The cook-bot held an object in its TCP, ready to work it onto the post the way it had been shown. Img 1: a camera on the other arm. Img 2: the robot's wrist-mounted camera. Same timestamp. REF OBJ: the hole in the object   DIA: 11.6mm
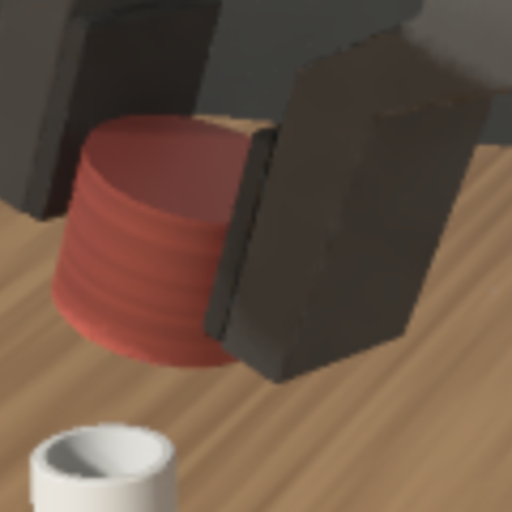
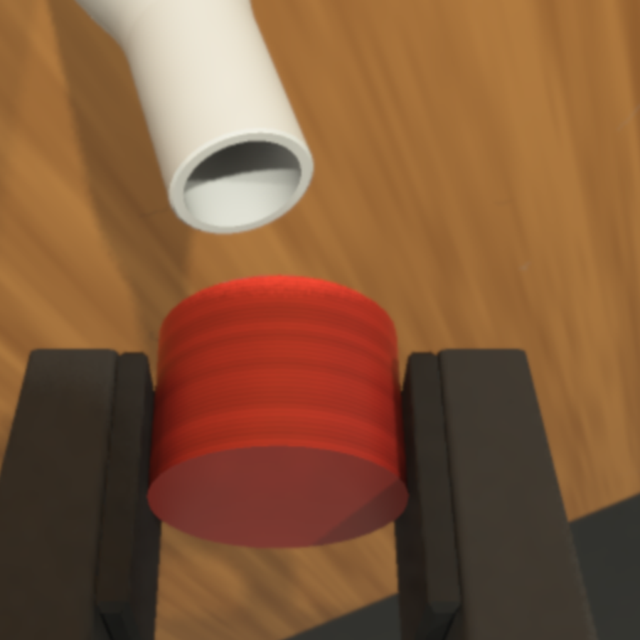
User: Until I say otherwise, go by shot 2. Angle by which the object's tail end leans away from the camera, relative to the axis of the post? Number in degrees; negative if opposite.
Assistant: 1
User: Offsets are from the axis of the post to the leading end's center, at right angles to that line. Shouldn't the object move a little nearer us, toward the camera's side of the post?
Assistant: Yes
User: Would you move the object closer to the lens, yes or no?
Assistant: Yes
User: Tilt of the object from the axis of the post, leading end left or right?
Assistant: right
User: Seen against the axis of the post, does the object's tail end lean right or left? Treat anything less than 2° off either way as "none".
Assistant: left
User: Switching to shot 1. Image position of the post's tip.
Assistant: (103, 452)
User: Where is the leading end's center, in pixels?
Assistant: (160, 310)
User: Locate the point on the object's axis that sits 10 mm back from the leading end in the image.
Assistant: (190, 189)
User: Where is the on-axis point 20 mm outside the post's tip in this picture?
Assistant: (96, 187)
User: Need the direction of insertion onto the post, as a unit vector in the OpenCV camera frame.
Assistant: [0.00, 0.98, 0.21]
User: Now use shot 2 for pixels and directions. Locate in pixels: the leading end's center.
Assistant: (277, 338)
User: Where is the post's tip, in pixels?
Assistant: (242, 185)
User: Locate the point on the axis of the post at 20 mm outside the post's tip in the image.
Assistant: (329, 430)
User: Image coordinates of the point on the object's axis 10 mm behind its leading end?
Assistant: (277, 475)
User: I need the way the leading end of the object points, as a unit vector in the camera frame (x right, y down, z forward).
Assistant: [0.00, -0.82, 0.57]
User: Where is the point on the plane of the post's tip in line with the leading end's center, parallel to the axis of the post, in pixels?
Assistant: (244, 241)
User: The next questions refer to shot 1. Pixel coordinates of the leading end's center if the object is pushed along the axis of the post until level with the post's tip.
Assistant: (163, 425)
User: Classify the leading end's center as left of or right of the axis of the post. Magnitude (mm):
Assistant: 4.3 mm right
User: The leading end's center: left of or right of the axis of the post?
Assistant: right
